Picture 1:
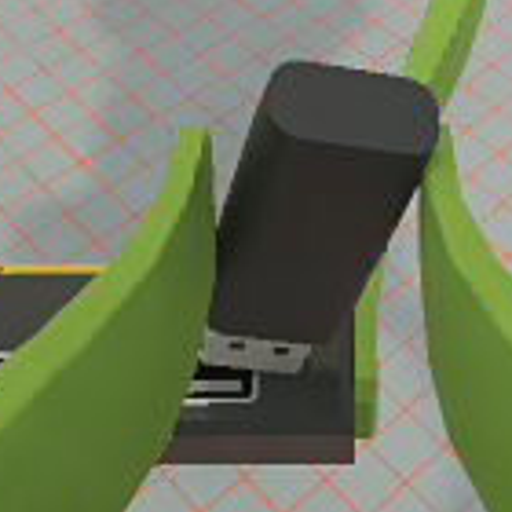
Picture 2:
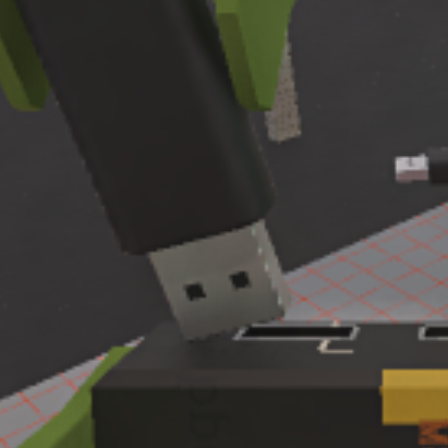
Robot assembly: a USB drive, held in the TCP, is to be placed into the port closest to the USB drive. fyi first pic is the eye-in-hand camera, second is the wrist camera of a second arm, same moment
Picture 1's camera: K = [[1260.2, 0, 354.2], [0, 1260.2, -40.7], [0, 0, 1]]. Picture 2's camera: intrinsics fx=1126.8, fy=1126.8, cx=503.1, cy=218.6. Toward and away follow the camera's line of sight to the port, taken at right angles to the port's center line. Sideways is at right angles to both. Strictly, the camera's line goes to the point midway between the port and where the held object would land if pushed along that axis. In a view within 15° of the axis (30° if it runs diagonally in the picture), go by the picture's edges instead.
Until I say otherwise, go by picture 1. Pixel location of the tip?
(250, 352)

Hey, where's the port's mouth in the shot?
(202, 377)

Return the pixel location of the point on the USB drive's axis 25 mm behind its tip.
(295, 247)

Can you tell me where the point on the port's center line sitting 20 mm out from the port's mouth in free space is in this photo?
(181, 327)

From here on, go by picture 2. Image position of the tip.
(239, 321)

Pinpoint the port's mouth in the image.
(297, 333)

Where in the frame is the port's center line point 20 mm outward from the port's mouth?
(291, 160)

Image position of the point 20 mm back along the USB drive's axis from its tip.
(175, 159)

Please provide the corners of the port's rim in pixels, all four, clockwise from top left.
(247, 327), (354, 327), (348, 339), (237, 339)

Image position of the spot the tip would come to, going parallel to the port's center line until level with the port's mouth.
(240, 339)

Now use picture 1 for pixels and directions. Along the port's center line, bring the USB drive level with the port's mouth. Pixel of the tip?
(251, 357)

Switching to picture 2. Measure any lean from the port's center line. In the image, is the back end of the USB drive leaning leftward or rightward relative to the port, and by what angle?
Leftward, 17.2°

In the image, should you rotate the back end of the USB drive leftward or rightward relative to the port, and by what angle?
Rightward, 17.2°

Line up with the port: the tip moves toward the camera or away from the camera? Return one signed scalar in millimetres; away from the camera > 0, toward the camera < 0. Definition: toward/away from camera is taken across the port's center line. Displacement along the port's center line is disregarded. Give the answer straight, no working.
1

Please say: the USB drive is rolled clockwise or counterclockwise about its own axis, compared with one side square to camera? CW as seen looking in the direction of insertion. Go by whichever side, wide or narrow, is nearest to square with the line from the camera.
clockwise

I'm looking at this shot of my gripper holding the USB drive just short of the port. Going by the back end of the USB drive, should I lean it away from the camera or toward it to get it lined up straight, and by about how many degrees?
Away from the camera, 7.4°
